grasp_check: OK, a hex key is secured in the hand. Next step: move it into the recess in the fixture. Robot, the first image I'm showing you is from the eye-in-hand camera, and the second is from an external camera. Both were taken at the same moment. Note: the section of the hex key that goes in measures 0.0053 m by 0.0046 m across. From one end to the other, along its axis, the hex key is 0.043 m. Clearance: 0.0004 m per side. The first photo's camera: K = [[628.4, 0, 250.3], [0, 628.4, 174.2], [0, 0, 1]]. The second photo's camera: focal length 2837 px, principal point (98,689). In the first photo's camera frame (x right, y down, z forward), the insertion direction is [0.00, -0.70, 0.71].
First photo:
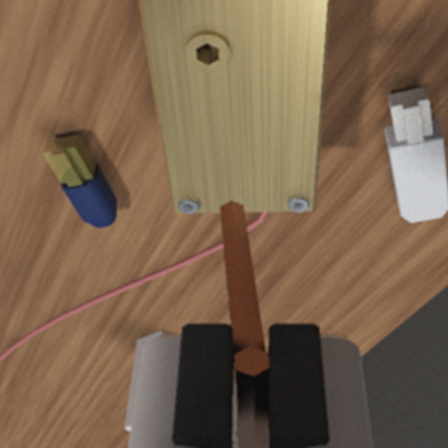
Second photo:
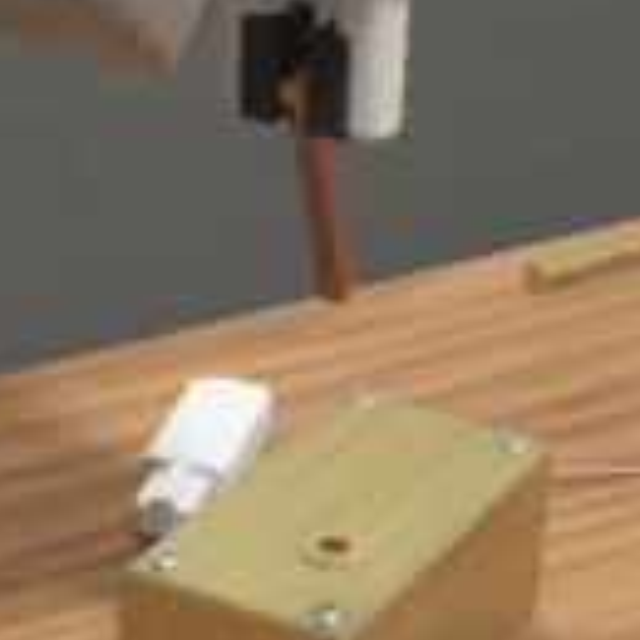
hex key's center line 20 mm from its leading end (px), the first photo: (240,278)

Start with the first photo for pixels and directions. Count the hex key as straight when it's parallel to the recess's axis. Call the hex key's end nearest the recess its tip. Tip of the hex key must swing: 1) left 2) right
2

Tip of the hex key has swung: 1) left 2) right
1

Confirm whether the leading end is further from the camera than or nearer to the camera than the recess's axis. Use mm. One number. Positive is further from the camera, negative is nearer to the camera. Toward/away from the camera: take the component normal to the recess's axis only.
+7.0

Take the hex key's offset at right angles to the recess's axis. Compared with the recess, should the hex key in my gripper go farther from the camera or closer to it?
It should go closer to the camera.
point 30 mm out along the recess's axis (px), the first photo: (200,138)
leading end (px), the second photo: (337,296)
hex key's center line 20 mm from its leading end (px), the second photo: (319,195)
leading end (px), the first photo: (231,210)
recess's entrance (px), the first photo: (207,54)
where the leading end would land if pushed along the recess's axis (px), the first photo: (235,80)
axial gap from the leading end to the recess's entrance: 42.4 mm

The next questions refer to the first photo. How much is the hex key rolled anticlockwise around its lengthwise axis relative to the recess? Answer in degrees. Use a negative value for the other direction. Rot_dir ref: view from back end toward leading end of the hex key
-1
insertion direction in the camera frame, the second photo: [-0.01, 0.83, 0.55]

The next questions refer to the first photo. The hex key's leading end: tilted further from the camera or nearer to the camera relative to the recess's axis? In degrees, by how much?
14° further

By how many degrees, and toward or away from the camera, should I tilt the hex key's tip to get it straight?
14 degrees, toward the camera.
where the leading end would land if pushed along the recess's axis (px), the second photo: (323,517)
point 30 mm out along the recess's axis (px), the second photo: (343,390)
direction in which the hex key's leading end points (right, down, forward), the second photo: [0.20, 0.74, 0.65]
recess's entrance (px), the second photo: (333,545)
